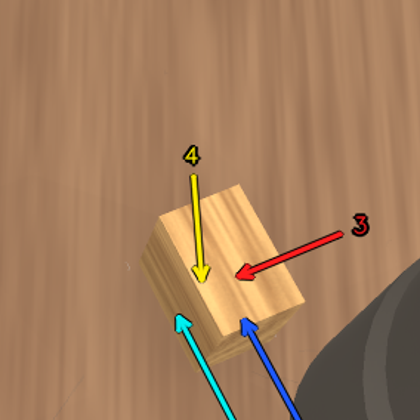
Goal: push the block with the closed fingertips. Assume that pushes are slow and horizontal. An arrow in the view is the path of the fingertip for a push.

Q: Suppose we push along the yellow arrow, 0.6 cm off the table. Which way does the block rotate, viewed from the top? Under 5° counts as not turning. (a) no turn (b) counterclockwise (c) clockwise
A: a
